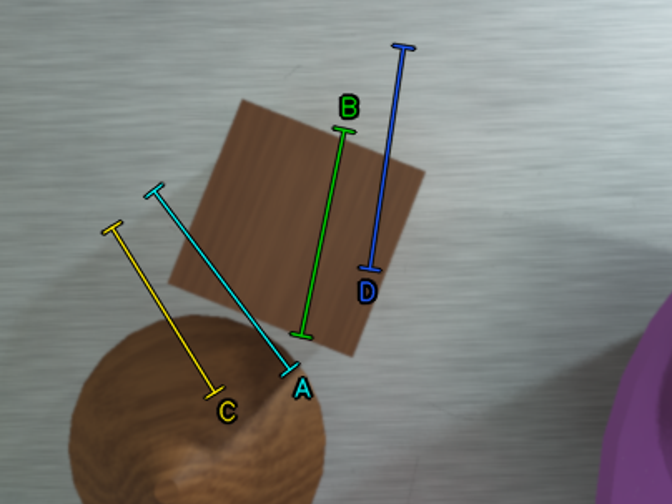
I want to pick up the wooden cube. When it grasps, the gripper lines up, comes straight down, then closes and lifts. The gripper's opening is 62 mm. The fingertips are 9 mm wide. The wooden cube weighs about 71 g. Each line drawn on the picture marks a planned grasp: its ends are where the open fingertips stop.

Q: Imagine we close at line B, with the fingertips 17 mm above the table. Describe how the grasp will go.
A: It's held firmly, and lifts cleanly.
